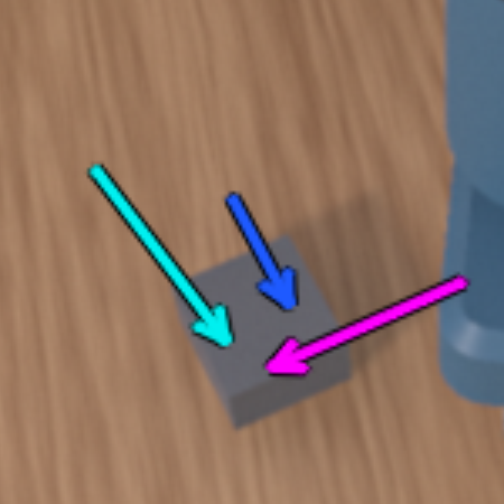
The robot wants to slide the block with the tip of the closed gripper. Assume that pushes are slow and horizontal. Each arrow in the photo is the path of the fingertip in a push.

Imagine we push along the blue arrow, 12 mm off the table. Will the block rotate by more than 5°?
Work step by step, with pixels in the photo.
The push goes from (232, 199) to (288, 302).
In the photo, it goes mostly down.
The center of mass is at (262, 332). Projected to the push's height, it's at (261, 327).
The push's line passes right of the center of mass.
Pushing down, right of the center of mass, turns it clockwise.
Answer: Yes.
